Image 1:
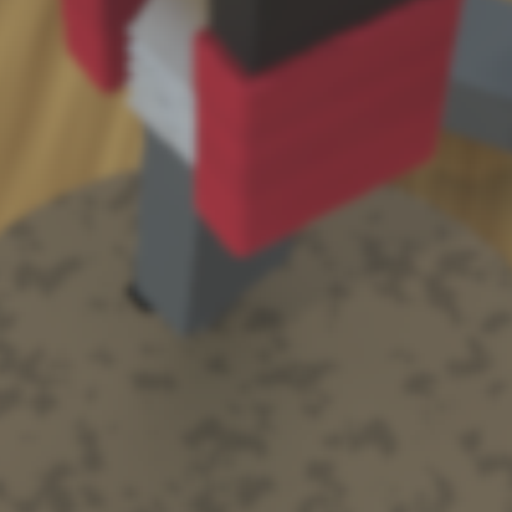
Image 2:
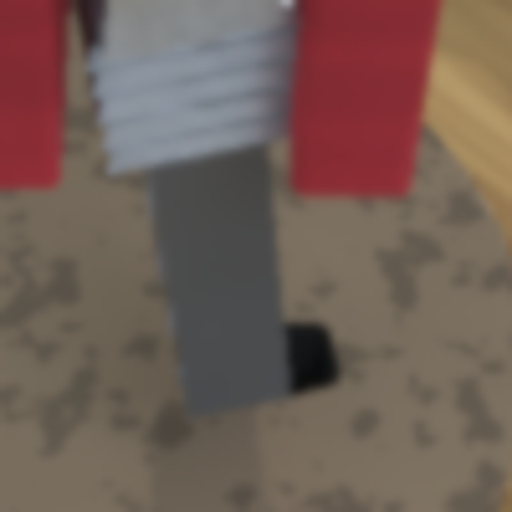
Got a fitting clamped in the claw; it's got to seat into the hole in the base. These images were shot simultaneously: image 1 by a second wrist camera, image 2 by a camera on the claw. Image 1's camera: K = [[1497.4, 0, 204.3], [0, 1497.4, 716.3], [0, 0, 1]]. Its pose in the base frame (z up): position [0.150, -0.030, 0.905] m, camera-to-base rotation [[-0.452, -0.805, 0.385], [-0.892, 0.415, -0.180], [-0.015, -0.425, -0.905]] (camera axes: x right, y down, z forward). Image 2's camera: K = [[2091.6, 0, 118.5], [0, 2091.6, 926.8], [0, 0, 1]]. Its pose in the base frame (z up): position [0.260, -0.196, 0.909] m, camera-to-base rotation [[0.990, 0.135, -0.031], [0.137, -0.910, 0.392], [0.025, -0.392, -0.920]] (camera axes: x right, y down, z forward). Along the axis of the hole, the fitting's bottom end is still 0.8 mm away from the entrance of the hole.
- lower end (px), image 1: [208, 307]
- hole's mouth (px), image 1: [156, 286]
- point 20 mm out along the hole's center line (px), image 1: [148, 160]
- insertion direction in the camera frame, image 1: [0.01, 0.43, 0.91]
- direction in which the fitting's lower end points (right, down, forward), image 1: [-0.08, 0.31, 0.95]
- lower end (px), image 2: [228, 377]
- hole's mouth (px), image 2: [306, 356]
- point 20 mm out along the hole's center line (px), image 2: [334, 190]
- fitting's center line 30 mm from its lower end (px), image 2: [195, 116]
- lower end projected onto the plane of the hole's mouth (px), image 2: [228, 383]
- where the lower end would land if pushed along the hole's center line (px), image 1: [208, 311]
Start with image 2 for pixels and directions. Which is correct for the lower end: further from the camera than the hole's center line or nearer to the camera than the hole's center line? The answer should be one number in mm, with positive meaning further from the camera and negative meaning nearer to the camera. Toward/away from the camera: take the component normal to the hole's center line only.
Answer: -4
